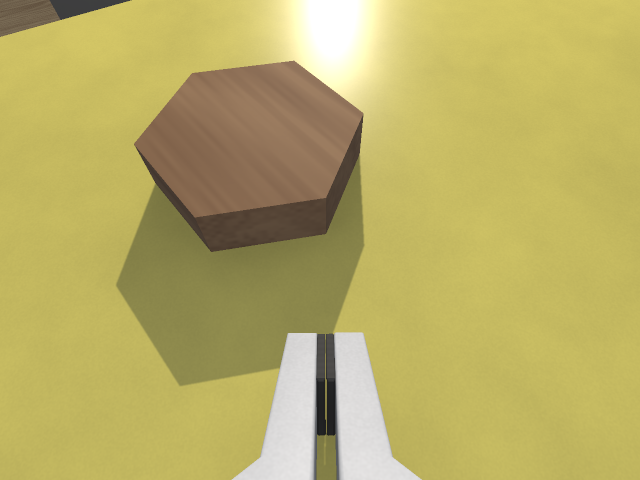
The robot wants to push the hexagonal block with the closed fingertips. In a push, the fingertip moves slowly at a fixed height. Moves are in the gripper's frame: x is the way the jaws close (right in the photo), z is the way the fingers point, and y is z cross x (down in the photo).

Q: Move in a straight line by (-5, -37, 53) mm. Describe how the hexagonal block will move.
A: It slides, and turns counterclockwise by about 10° (seen from above).

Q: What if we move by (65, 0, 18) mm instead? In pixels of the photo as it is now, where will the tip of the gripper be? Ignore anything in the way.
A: (535, 321)
